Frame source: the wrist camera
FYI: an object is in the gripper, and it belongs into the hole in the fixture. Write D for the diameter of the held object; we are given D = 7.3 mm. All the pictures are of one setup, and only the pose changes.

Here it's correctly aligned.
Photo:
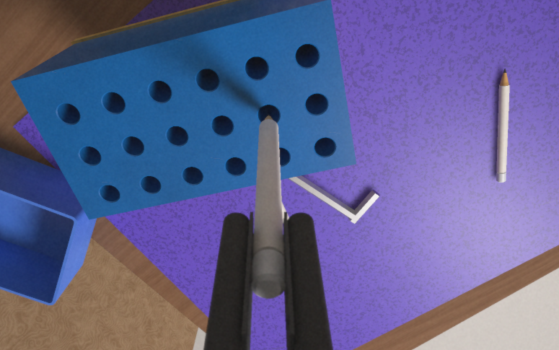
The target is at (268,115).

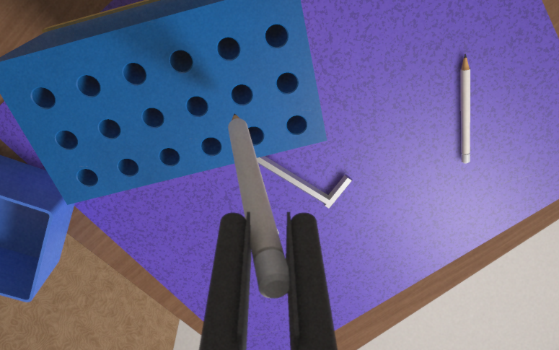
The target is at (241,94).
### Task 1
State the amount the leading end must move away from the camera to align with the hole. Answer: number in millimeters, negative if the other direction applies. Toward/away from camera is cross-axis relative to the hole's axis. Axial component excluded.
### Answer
-4.1

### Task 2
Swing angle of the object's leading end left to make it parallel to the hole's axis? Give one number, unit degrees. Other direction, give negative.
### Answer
-5.3
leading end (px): (234,114)
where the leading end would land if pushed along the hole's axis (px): (234,104)

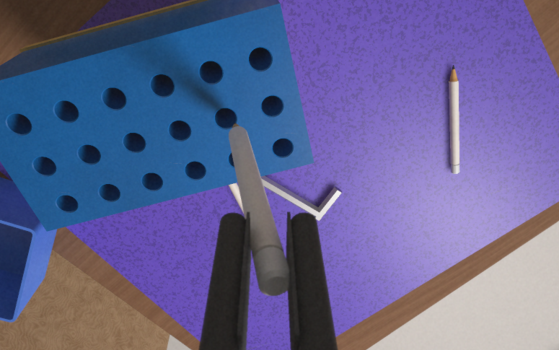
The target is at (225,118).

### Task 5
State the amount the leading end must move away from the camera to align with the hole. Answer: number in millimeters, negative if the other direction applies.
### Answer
-1.2

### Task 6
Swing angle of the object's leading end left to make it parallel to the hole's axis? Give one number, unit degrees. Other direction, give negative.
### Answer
-4.0
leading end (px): (235,123)
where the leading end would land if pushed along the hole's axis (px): (234,121)

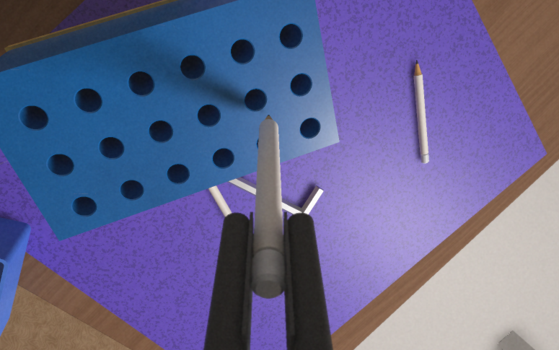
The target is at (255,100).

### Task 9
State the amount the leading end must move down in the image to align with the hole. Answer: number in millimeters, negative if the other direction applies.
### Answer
-6.2

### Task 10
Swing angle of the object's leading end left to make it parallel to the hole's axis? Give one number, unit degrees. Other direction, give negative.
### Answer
15.4
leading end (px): (268,115)
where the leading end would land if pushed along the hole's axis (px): (267,113)

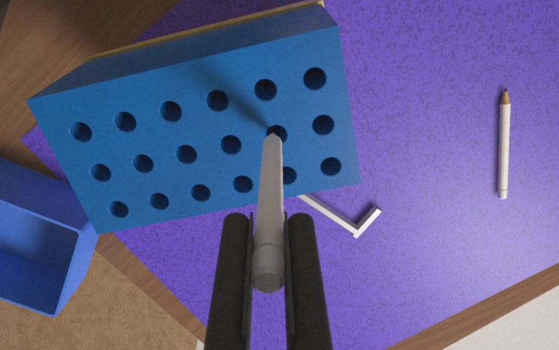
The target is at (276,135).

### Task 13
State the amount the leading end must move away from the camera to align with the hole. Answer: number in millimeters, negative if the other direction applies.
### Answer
1.1

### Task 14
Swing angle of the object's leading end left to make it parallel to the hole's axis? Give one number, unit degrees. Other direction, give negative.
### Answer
0.8
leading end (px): (272,132)
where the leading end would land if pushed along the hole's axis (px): (272,132)

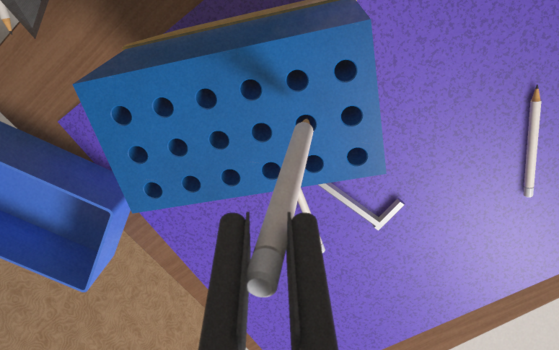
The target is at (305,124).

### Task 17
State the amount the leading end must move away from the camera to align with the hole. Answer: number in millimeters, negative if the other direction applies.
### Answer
6.7

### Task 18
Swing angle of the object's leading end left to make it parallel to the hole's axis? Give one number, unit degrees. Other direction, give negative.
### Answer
6.5
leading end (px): (307,118)
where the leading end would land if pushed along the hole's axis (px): (306,109)
